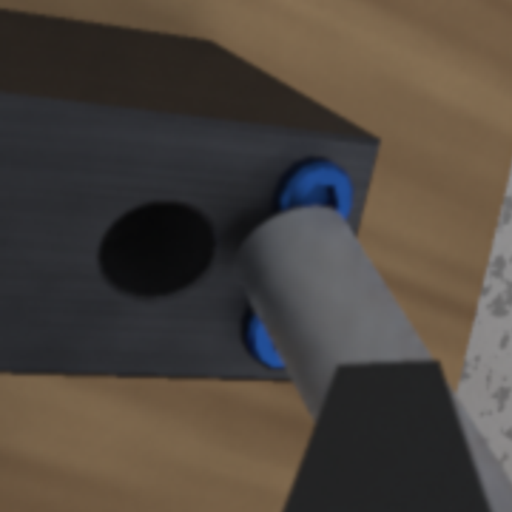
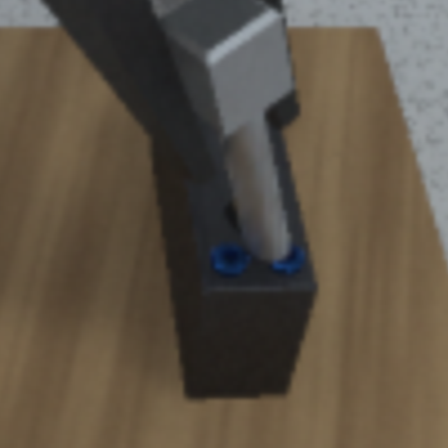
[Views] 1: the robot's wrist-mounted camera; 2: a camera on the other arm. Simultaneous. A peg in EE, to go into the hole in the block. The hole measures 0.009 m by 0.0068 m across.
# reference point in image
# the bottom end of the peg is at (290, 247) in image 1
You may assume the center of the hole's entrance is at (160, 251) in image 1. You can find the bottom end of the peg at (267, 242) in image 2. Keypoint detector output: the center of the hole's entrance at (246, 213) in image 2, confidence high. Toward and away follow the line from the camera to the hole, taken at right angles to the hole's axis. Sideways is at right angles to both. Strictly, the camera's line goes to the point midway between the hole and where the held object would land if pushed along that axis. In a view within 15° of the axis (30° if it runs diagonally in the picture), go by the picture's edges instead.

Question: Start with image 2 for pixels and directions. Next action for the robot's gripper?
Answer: Tilt the peg's rear end 16° right and 5° away from the camera, pivoting on its tip. Roll it 30° clockwise, as seen from its rear end. Shift the peg 4.4 mm left and 7.9 mm away from the camera. Then guide it straight in.

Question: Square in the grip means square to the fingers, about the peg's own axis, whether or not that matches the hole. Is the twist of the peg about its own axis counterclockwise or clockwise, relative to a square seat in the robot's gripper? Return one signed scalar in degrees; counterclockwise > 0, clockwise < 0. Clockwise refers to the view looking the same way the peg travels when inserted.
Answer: 1

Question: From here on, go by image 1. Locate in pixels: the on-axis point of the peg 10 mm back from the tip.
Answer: (345, 340)

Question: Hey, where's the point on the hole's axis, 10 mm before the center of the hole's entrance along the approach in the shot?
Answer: (221, 305)

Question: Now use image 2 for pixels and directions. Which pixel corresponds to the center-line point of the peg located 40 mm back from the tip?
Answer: (225, 54)

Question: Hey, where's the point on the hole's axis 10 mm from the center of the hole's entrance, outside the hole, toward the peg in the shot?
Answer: (254, 170)

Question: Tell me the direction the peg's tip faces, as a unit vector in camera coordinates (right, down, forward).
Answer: [0.20, 0.50, 0.84]

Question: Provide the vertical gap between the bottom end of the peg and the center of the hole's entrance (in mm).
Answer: 2.5 mm

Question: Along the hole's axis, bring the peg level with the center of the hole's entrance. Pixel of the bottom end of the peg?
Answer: (265, 253)

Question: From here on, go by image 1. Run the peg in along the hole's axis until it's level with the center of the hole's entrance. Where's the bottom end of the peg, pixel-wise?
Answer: (274, 234)
